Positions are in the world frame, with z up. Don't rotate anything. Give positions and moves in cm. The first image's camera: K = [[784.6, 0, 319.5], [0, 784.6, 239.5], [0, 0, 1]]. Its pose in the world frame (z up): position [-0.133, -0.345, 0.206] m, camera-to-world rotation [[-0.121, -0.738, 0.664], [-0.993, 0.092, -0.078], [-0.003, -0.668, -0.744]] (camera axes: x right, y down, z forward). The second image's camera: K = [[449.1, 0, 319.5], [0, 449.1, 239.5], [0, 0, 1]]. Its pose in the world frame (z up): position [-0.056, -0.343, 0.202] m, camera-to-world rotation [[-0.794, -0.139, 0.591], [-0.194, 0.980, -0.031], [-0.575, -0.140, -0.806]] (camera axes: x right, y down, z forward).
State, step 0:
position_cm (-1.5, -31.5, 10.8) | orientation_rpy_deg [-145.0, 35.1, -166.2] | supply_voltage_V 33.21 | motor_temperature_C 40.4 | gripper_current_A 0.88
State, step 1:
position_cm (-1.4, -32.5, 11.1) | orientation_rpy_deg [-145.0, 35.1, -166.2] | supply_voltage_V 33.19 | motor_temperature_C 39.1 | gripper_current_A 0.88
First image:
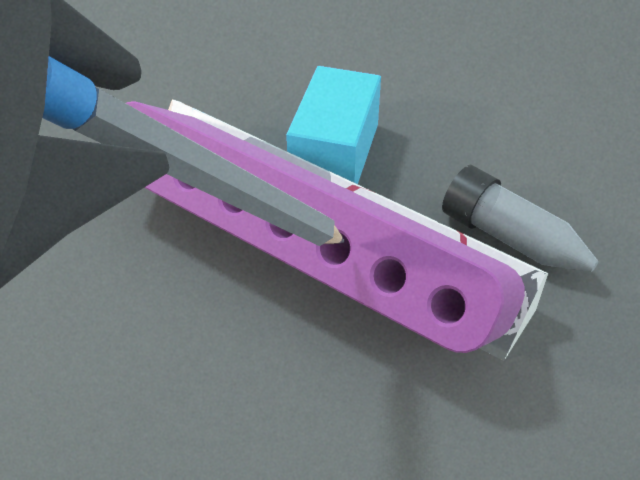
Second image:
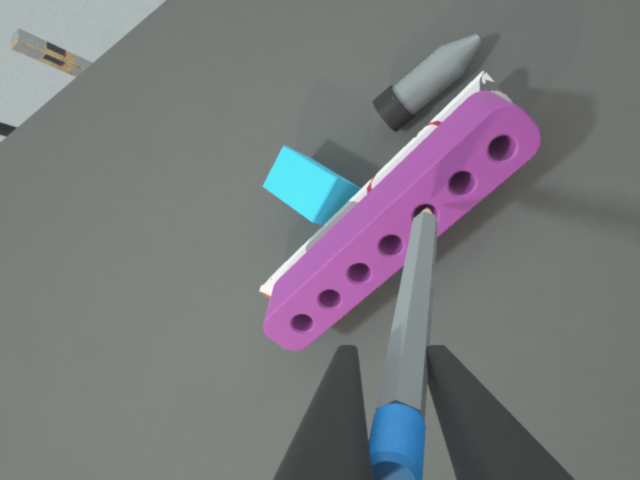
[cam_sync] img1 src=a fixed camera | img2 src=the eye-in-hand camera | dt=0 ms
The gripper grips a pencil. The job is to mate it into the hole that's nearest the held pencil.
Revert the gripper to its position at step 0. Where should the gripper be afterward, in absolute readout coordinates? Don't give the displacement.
(-1.5, -31.5, 10.8)

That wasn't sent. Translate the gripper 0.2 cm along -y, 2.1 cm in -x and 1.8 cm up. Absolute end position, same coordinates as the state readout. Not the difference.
(-3.5, -32.7, 12.9)

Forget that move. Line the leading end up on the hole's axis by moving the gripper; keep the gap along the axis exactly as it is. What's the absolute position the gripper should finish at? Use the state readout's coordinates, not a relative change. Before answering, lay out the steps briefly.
Now at (-1.4, -32.5, 11.1)
Move by (0.0, 0.4, -0.3)
x: -1.4 + 0.0 = -1.4
y: -32.5 + 0.4 = -32.1
z: 11.1 - 0.3 = 10.8
Answer: (-1.4, -32.1, 10.8)
